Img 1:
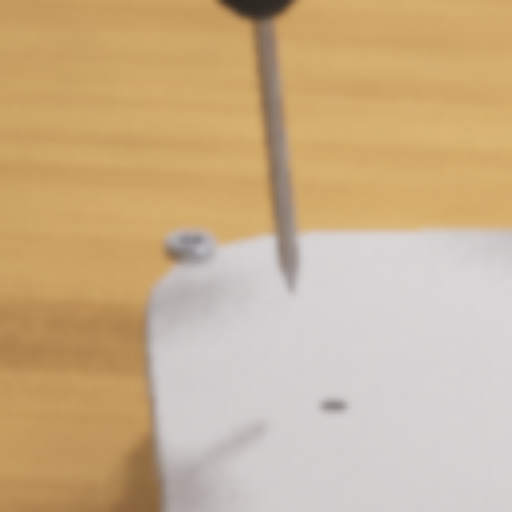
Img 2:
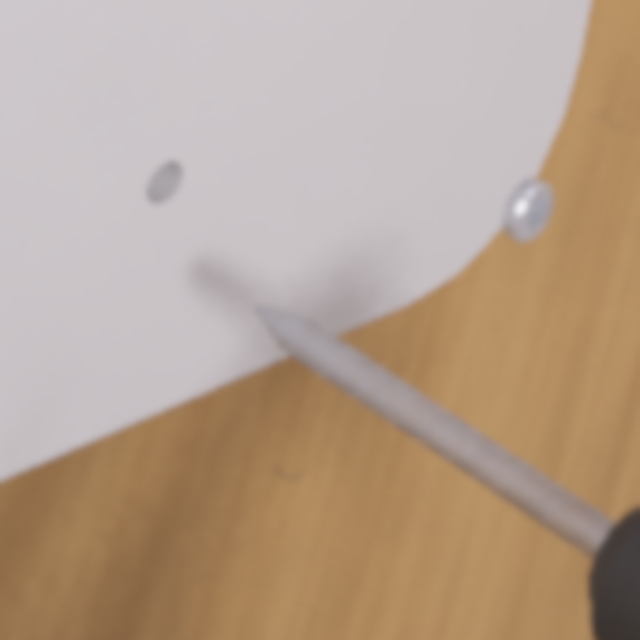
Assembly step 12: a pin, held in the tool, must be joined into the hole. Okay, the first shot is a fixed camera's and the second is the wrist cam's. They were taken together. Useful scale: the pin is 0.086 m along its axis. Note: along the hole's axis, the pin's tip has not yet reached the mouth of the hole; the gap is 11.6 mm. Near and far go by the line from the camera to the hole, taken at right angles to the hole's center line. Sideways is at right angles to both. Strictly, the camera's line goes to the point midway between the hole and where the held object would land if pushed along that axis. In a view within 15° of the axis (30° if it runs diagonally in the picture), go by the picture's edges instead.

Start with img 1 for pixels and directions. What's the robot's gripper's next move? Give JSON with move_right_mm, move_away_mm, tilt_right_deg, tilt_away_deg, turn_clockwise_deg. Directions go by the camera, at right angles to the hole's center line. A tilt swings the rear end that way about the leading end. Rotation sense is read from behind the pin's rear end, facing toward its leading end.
{"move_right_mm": 4.3, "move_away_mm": -1.8, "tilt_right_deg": 7, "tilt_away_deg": -2, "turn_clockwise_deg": 0}
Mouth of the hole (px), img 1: x=333, y=405
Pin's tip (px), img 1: x=292, y=294
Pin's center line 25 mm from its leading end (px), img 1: x=267, y=63
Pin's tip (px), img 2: x=255, y=306
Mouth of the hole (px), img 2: x=164, y=182
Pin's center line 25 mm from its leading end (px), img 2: x=544, y=501
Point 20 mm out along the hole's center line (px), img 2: x=387, y=280
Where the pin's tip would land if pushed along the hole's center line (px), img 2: x=130, y=248
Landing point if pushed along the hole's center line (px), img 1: x=290, y=397

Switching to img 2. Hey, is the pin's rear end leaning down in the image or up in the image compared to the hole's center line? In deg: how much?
Down, 7 degrees

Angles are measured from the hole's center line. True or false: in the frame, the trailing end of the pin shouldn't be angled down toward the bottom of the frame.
True
